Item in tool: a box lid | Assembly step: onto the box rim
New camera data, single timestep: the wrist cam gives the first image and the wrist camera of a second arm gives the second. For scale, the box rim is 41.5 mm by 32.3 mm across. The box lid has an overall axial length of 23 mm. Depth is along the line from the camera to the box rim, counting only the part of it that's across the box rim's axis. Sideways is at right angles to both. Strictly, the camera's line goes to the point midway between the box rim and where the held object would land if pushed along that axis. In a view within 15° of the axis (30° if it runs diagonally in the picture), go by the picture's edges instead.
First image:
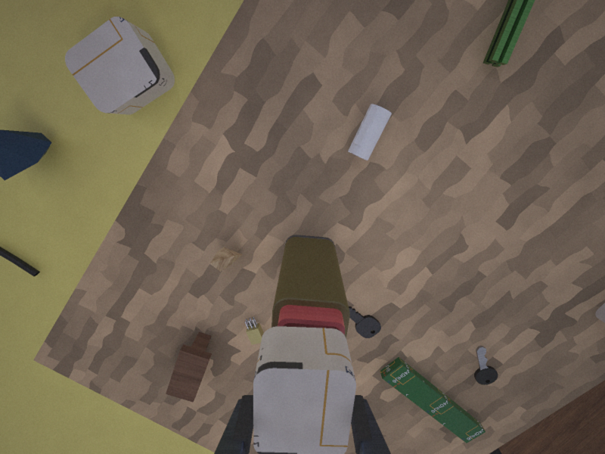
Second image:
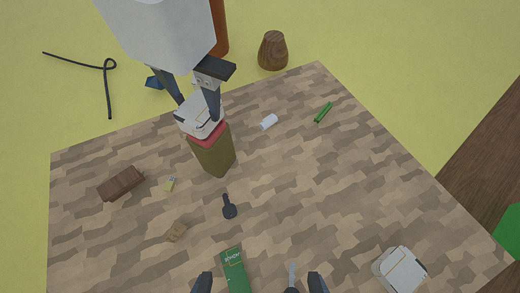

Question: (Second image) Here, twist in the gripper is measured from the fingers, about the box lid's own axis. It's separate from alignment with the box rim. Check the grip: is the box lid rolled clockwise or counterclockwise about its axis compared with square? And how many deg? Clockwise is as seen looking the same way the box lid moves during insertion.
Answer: Clockwise, 2.9°
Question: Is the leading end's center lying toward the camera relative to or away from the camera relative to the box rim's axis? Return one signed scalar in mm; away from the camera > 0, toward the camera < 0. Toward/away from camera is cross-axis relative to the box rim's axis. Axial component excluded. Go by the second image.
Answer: 3
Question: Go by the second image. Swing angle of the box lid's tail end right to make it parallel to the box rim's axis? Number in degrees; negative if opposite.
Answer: -1.7
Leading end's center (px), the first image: [302, 369]
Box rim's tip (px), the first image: [308, 354]
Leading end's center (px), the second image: [202, 120]
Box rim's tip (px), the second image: [205, 126]
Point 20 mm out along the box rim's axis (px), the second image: [201, 116]
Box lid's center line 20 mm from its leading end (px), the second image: [198, 109]
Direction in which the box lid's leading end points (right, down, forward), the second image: [-0.02, 0.51, 0.86]
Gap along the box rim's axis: 10 mm
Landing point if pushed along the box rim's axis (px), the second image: [204, 125]
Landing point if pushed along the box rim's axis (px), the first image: [302, 353]
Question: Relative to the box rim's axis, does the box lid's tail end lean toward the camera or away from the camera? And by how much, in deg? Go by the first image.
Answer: Toward, 1.1°
